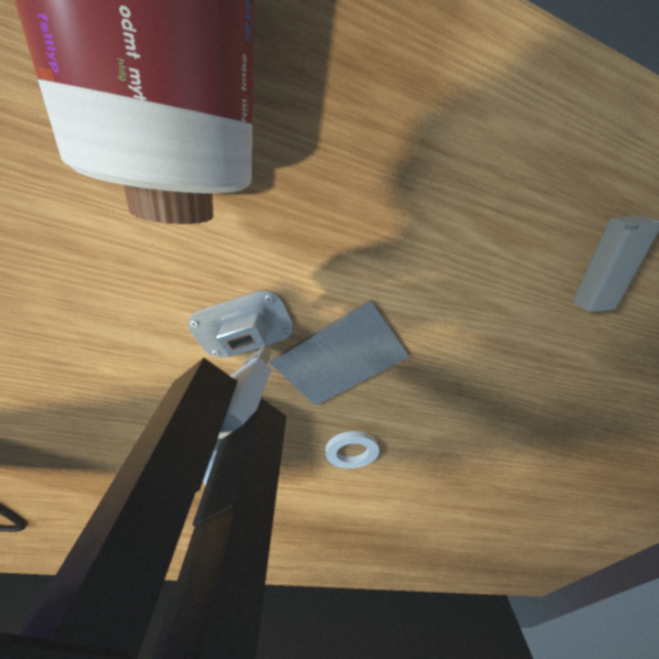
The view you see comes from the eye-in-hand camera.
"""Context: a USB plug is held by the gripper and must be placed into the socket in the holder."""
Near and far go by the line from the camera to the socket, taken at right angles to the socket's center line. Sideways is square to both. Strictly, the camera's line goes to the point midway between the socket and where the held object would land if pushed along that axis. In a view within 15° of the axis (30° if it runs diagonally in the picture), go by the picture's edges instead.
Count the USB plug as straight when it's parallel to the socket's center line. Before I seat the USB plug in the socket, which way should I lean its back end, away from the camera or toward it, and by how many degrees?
Away from the camera, by 2.6 degrees.

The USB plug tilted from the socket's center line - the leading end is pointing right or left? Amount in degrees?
Right, 7.0°

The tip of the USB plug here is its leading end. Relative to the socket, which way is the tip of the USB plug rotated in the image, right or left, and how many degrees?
Right, 7.0 degrees

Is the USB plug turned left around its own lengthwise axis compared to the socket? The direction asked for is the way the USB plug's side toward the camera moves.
Yes

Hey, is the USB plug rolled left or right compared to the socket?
Left

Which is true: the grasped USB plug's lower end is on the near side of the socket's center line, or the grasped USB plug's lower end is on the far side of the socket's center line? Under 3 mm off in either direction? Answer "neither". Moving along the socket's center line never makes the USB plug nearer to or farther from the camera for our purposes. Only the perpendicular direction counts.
Near side

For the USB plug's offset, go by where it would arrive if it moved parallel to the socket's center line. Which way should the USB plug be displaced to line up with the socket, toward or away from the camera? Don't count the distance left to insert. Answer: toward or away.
away

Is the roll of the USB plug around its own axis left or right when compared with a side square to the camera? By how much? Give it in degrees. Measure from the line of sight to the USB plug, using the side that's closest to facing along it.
Right, 23.1°

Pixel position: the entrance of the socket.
(241, 342)

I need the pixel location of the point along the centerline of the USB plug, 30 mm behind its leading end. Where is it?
(234, 406)

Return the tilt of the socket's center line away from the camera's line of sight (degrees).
38.3°

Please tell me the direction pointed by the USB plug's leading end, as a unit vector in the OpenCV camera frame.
[0.05, -0.48, 0.88]

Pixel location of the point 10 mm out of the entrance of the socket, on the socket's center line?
(236, 354)

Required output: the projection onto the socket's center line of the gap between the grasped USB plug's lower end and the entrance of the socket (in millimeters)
21.3 mm

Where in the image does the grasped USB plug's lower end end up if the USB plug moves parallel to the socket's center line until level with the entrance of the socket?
(265, 328)

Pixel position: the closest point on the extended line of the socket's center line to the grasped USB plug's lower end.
(230, 370)
